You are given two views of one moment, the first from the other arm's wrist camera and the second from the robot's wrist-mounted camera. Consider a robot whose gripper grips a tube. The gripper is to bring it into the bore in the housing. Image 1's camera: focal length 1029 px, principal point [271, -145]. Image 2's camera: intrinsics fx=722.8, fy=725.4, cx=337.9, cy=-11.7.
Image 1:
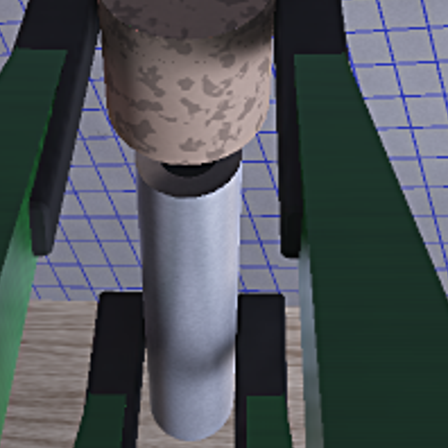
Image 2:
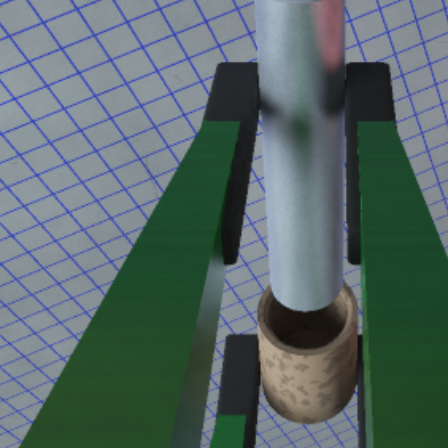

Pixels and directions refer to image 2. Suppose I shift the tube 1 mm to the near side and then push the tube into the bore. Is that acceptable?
Not yet. That move goes the wrong way. Move the tube 1 mm to the far side. Then guide it straight in.
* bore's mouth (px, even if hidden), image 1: [188, 96]
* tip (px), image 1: [188, 151]
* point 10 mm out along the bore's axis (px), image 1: [189, 141]
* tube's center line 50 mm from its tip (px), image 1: [190, 330]
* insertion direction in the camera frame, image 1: [0.04, -0.80, -0.59]
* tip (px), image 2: [306, 280]
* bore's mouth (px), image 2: [307, 309]
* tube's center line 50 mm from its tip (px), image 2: [302, 94]
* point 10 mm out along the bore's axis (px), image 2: [307, 278]
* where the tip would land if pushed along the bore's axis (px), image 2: [307, 313]
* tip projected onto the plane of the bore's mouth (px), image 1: [187, 103]
